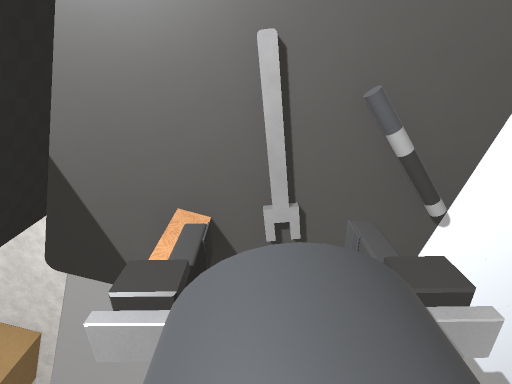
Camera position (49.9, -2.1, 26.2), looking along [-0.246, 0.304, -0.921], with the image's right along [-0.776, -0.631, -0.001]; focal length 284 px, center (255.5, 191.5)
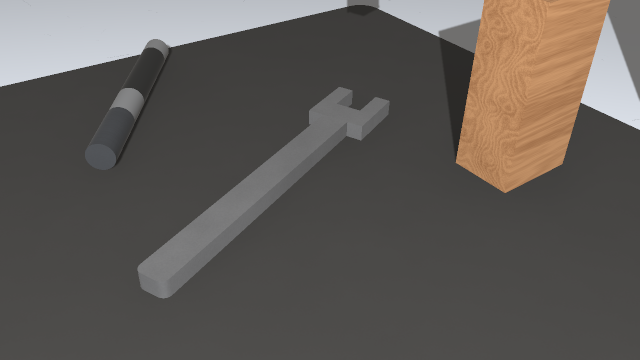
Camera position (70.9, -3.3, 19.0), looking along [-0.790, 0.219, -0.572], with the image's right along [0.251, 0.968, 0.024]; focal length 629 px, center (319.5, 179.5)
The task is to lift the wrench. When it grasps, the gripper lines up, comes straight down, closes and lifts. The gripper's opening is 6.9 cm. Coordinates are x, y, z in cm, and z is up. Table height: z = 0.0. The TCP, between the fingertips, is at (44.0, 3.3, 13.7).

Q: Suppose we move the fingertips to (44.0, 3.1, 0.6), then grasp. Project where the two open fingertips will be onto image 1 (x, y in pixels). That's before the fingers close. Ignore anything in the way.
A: (233, 162) and (307, 160)

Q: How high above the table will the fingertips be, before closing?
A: 0.6 cm

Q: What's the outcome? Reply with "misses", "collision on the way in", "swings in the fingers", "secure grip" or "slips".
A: secure grip

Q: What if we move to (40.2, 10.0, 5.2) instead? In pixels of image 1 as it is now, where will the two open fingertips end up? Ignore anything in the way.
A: (216, 260) and (293, 259)

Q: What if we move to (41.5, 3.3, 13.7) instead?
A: (250, 264) and (379, 262)

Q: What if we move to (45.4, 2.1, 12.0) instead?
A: (207, 193) and (334, 191)

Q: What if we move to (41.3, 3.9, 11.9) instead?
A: (246, 254) and (361, 252)

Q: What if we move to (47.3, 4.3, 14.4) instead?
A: (139, 223) and (285, 221)

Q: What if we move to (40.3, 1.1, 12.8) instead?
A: (291, 240) and (417, 238)

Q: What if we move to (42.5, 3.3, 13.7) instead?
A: (235, 254) and (366, 252)
